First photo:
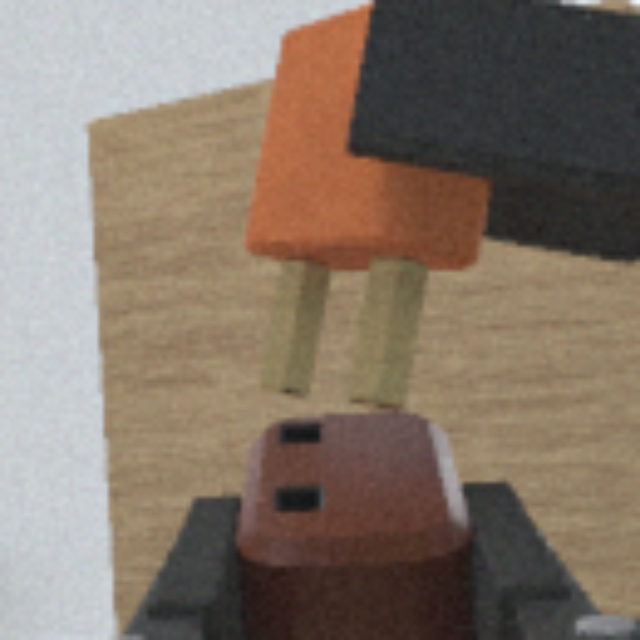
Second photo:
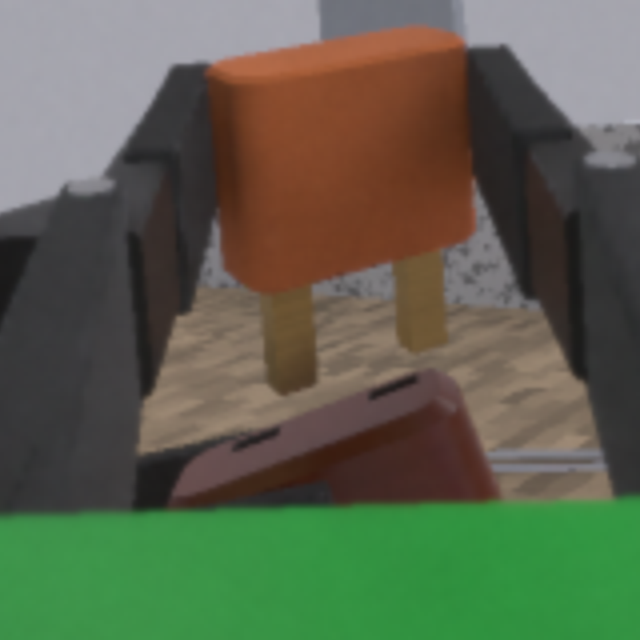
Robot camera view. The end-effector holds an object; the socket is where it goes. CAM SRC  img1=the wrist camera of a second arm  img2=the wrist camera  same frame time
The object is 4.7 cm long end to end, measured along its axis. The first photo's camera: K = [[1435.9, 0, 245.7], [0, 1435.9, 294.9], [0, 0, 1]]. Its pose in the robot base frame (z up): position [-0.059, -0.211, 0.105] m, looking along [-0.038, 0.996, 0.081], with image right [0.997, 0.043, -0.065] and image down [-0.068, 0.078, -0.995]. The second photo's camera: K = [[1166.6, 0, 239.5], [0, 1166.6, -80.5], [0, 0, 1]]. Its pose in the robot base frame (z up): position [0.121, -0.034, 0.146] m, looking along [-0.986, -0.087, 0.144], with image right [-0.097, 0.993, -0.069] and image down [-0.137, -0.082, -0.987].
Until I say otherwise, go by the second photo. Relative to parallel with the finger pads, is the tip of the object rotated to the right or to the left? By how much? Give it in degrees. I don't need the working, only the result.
0°
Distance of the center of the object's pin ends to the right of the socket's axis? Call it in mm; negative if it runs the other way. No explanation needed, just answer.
7.3
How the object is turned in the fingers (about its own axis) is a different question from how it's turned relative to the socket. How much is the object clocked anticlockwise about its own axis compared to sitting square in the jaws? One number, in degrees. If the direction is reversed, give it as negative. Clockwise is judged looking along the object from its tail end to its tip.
29
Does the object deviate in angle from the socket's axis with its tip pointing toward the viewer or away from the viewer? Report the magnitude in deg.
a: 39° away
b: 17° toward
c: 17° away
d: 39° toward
c
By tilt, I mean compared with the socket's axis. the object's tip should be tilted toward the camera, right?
yes
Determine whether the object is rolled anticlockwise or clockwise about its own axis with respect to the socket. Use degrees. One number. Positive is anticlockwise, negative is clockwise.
29
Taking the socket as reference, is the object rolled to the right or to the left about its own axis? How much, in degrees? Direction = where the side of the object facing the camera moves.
Right, 29°
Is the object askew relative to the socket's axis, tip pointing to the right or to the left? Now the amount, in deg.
Left, 16°
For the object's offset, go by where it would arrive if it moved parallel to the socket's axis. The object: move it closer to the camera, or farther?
Farther
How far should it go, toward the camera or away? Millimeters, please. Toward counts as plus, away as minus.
-4.5 mm
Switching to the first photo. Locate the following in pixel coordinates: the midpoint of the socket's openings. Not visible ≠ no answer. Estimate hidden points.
(299, 463)
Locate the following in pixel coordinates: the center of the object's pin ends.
(326, 399)
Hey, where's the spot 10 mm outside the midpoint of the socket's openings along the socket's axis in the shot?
(294, 381)
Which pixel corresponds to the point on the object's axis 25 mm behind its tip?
(362, 198)
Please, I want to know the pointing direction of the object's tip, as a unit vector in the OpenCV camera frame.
[-0.18, 0.98, -0.08]
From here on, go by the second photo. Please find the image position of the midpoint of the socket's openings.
(324, 413)
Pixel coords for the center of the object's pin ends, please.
(359, 366)
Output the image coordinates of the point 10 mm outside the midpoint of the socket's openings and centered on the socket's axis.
(299, 347)
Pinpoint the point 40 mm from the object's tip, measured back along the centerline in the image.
(341, 98)
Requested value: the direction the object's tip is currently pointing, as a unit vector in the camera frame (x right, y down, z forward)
[0.08, 0.99, 0.10]
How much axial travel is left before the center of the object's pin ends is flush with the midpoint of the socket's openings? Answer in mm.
5.2 mm
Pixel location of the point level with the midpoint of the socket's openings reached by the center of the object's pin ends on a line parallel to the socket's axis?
(373, 401)
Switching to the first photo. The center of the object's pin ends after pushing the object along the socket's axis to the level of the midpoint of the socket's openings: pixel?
(329, 440)
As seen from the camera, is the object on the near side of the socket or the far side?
far
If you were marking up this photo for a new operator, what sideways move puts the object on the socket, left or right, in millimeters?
Left, 3.6 mm
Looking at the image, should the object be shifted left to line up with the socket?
Yes
